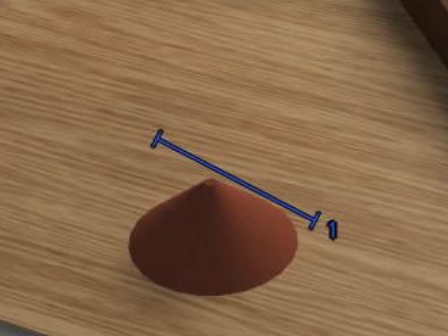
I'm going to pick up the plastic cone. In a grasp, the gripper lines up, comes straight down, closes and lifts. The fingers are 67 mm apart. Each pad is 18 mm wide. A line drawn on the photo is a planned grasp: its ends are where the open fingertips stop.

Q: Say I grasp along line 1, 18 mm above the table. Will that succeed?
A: No.
